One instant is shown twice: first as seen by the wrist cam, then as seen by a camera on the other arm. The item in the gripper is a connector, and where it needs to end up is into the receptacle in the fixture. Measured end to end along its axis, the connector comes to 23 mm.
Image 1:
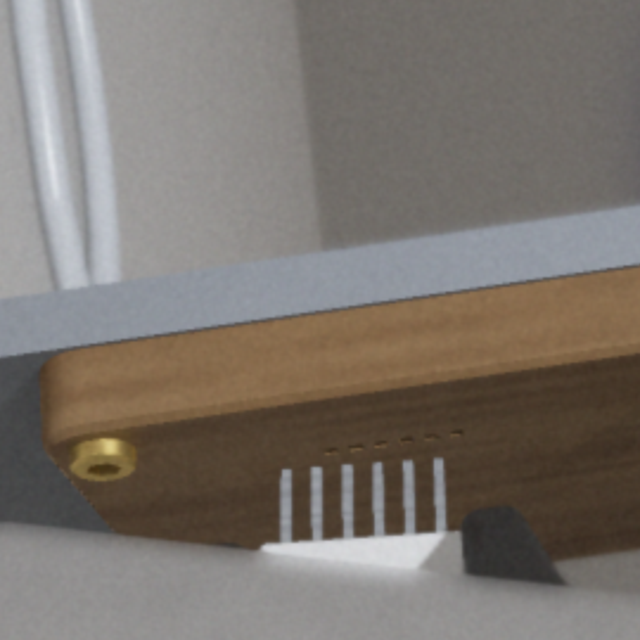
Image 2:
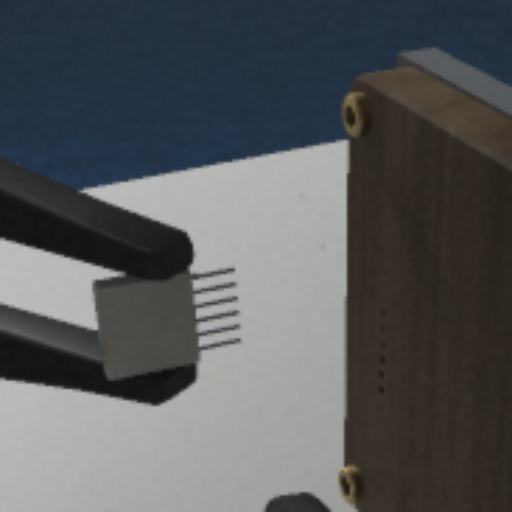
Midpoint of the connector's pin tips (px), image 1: (362, 465)
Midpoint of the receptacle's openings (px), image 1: (394, 442)
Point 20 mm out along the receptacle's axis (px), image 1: (416, 633)
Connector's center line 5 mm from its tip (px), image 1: (363, 519)
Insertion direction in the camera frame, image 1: [-0.13, -0.93, 0.33]
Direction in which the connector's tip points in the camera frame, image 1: [-0.06, -0.90, 0.44]
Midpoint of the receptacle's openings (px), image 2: (382, 352)
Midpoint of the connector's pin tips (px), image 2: (237, 304)
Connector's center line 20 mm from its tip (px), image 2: (117, 328)
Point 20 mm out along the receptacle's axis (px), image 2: (258, 377)
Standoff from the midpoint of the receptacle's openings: 12.7 mm
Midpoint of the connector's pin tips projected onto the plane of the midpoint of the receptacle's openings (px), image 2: (309, 291)
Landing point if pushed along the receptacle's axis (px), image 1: (347, 328)

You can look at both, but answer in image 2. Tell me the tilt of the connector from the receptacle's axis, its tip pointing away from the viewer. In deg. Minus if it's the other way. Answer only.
-8

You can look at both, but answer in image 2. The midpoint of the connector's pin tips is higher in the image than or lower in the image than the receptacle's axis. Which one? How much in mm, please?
Higher, 11.6 mm

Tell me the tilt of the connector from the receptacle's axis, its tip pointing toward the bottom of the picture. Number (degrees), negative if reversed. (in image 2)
-1

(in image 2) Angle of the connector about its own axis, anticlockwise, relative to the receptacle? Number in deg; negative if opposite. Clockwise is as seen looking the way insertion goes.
-2

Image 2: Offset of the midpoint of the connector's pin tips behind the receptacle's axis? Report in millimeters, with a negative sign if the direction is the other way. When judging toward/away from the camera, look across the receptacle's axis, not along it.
+24.5

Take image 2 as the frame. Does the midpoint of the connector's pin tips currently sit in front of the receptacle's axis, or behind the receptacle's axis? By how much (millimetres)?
Behind, 24.5 mm
